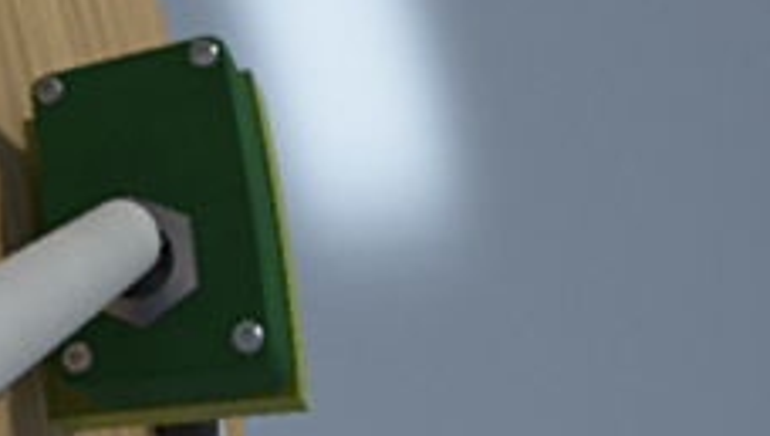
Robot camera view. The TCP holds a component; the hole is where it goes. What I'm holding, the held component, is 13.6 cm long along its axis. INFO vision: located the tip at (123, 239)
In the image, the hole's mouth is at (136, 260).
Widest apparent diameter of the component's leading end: 79 px
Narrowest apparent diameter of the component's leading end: 69 px
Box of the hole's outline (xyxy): [100, 221, 174, 299]
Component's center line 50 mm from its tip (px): (48, 290)
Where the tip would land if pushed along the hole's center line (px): (131, 248)
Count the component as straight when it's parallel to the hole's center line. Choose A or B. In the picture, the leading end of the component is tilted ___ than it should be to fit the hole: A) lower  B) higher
B
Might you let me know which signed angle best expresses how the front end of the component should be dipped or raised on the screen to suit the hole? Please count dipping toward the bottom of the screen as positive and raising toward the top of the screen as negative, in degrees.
+28°
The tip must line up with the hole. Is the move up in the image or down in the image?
Down
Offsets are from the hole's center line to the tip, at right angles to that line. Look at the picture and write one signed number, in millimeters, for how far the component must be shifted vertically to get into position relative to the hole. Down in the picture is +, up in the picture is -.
+3 mm
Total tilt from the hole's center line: 29°
